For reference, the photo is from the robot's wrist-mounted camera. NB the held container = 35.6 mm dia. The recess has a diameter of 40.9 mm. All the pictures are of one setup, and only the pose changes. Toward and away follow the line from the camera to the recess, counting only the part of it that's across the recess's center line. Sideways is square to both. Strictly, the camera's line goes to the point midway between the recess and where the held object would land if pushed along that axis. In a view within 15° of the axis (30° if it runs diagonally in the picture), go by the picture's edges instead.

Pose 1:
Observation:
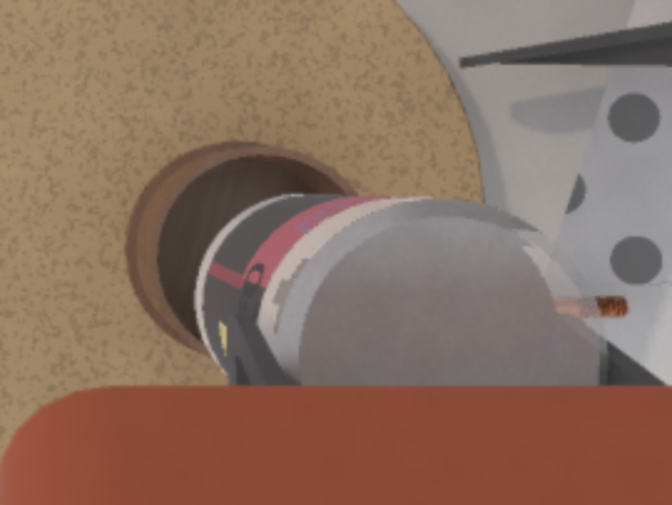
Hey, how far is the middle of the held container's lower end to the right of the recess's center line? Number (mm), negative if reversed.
-0.3

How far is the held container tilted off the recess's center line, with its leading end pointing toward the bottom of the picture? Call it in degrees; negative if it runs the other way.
0.0

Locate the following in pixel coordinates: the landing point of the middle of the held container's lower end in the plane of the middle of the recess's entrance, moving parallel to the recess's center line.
[261, 282]

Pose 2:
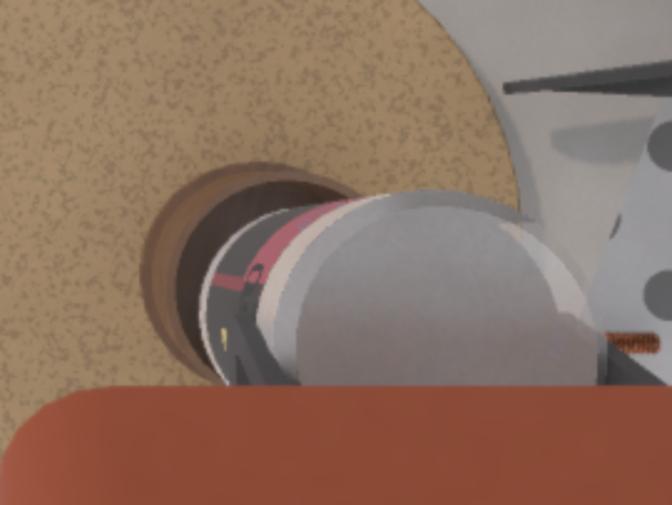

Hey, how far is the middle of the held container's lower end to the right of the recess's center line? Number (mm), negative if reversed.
-1.3

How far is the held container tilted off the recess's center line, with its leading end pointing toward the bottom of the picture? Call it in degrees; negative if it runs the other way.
4.0

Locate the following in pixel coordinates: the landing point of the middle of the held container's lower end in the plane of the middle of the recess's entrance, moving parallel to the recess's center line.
[280, 300]

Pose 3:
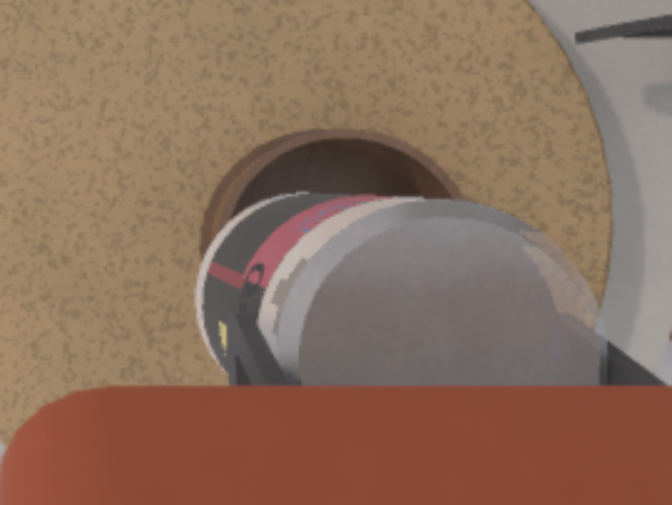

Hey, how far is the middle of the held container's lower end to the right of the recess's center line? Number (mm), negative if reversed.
-9.1

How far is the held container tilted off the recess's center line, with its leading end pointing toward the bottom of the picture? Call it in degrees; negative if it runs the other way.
-2.3

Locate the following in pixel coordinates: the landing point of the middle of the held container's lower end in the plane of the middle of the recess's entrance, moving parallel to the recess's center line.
[291, 293]

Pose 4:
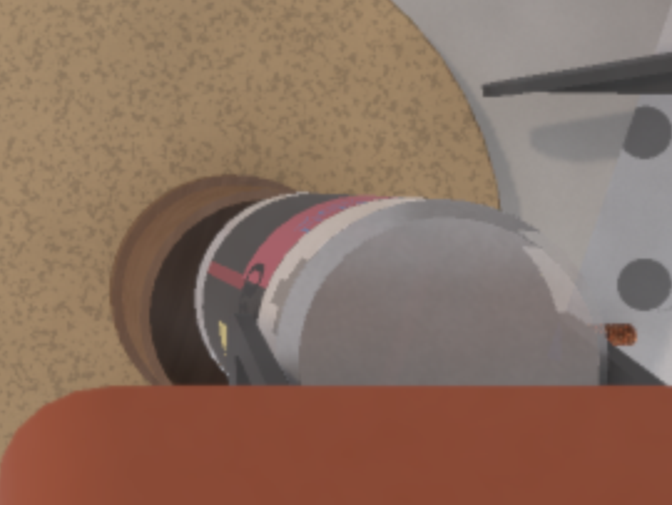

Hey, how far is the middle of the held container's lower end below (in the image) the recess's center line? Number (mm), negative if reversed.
-5.3

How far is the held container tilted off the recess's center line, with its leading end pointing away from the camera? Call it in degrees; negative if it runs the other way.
2.6

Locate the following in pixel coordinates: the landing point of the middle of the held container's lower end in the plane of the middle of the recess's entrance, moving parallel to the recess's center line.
[289, 293]
